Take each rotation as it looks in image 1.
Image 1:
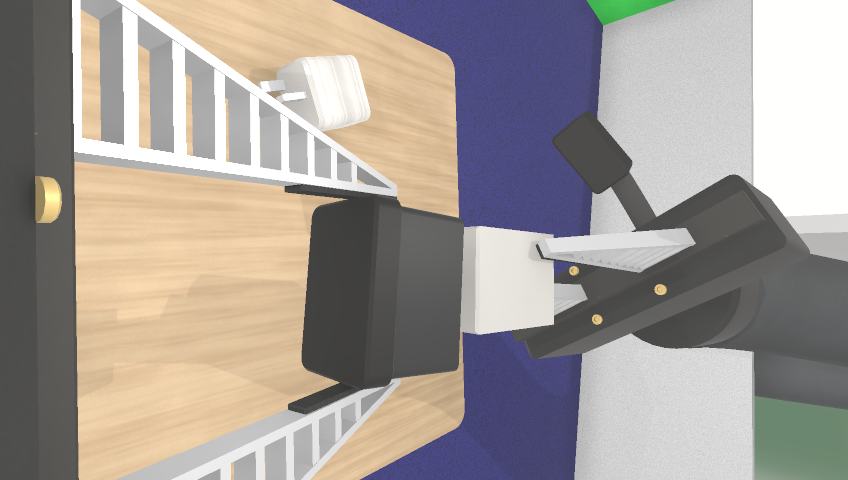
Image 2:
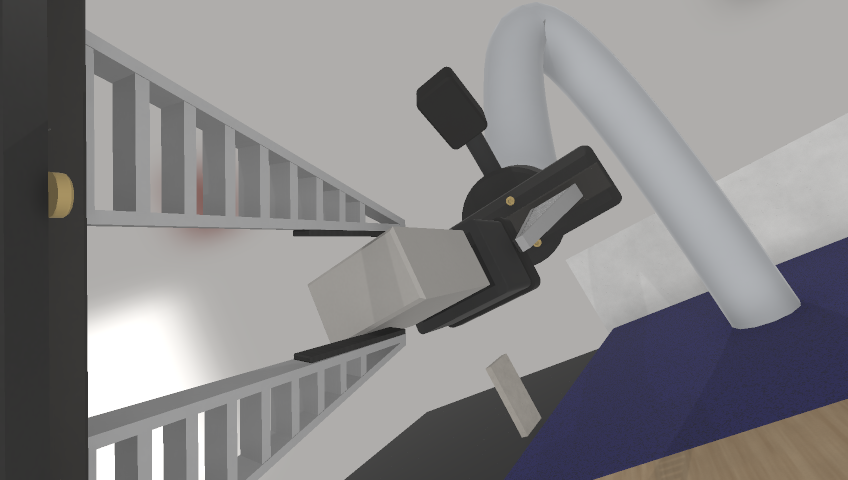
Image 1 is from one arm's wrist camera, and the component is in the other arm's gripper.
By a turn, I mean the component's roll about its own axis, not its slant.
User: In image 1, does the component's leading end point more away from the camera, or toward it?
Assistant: toward
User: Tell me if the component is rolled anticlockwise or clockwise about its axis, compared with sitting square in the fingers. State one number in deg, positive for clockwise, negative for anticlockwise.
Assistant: 29
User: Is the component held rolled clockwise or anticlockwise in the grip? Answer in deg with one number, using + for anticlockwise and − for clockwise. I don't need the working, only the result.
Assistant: -29
